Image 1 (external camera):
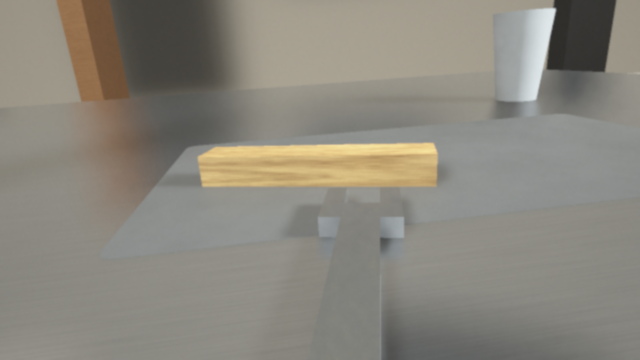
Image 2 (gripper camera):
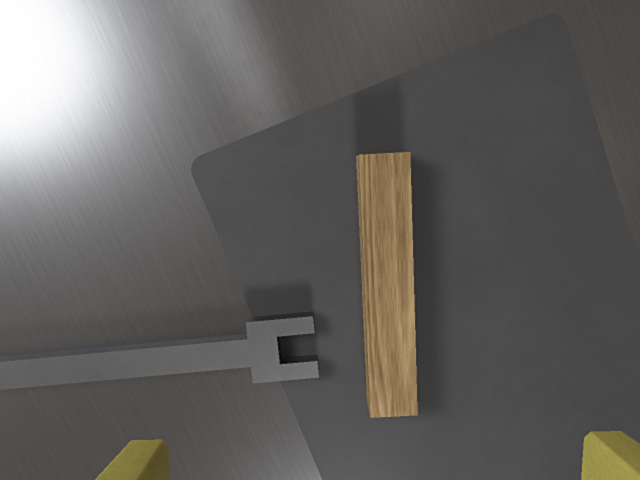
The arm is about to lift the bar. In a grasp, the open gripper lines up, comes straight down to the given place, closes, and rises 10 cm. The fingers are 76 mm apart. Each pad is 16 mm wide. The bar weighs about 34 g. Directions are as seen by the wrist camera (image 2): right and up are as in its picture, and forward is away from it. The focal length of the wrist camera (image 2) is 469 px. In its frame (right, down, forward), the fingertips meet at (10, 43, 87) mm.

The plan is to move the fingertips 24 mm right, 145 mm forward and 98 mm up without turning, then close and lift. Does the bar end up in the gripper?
No.

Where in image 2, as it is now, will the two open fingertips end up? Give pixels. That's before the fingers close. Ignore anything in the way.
(311, 129) and (466, 126)

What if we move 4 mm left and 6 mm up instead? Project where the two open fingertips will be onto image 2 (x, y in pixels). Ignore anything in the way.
(145, 446) and (558, 438)
